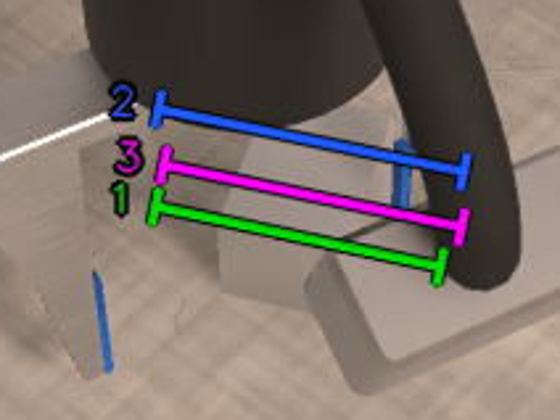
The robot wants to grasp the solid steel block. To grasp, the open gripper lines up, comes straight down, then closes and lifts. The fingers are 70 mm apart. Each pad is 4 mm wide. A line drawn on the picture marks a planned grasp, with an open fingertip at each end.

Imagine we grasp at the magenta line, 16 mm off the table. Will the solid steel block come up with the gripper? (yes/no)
yes
